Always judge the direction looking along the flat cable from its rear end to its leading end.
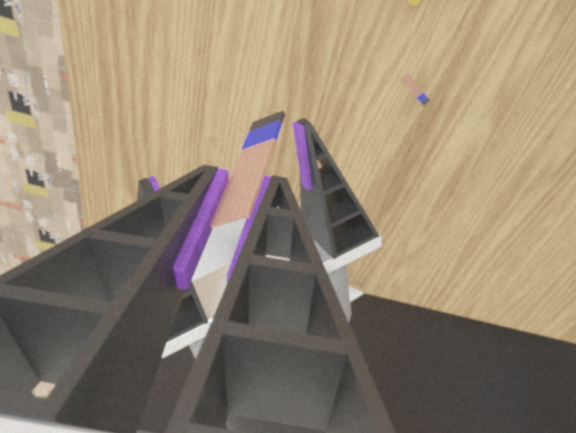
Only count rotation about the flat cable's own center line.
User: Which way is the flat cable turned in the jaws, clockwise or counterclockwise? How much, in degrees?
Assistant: 31° counterclockwise
